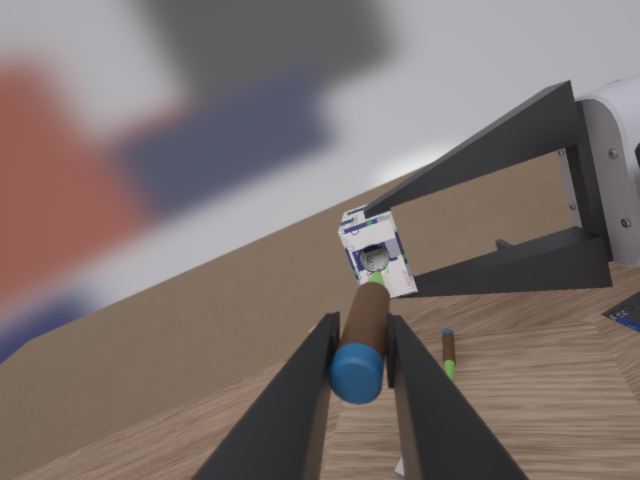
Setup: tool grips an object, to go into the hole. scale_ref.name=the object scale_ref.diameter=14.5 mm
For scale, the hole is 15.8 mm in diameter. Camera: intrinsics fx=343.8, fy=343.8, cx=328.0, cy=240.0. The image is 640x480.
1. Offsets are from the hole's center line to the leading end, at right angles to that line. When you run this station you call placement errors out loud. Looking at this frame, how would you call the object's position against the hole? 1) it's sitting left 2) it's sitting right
2

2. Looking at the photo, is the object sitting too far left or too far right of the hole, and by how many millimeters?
Too far right, 2 mm

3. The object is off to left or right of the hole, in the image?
Right

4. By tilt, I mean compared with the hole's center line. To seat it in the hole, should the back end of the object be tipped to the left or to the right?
right

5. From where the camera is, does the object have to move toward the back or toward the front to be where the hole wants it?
front

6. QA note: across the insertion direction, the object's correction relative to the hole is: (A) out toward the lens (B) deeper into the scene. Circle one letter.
A
